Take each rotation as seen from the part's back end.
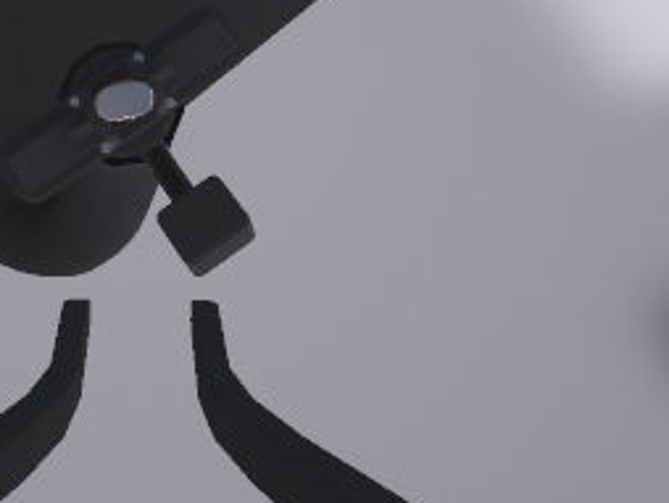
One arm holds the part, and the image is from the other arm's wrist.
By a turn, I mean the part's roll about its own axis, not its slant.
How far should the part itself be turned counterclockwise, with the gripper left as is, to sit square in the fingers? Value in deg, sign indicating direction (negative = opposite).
-24
